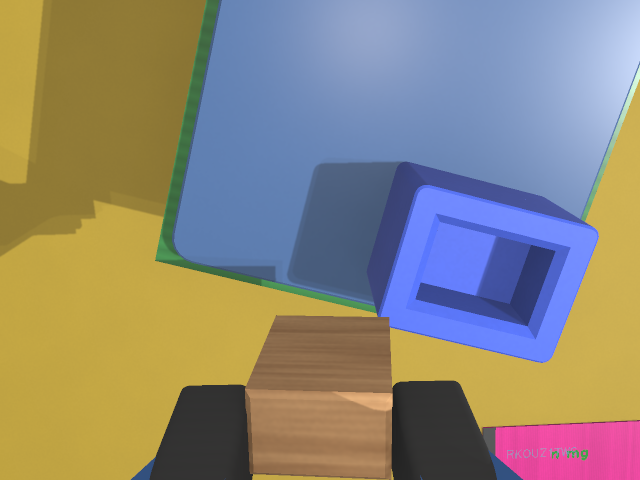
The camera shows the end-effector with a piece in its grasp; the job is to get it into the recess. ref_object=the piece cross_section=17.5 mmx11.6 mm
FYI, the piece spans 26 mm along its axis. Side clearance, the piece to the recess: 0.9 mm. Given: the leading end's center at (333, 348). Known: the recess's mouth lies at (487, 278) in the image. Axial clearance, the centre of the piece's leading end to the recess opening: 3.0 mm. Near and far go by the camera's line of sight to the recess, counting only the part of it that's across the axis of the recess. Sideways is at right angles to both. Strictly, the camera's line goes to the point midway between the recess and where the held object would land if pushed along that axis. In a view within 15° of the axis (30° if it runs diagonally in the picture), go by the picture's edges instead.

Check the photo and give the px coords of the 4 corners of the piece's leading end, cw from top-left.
(281, 318), (384, 319), (383, 379), (283, 376)

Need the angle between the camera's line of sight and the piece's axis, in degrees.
25

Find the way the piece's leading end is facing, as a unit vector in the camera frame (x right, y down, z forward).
[0.09, -0.25, 0.96]

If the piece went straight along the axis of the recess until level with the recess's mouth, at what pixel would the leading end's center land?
(332, 340)

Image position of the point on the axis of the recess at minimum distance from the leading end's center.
(492, 284)

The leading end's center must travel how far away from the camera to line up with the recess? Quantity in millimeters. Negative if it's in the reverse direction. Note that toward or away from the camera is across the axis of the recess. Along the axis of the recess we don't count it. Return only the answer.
-1.0

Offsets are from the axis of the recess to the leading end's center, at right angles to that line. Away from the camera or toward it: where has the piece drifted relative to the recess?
Away from it

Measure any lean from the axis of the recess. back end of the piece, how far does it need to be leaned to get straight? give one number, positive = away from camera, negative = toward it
+3°

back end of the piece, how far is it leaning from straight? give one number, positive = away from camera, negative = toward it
-3°

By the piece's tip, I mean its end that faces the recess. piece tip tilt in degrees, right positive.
5

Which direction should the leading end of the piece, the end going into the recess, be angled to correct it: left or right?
left

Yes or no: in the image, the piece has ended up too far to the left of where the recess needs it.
Yes

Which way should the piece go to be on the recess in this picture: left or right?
right

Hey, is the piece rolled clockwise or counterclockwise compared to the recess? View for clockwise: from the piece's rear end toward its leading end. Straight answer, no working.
Counterclockwise

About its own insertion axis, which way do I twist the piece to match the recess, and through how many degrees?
Clockwise, through 15 degrees.
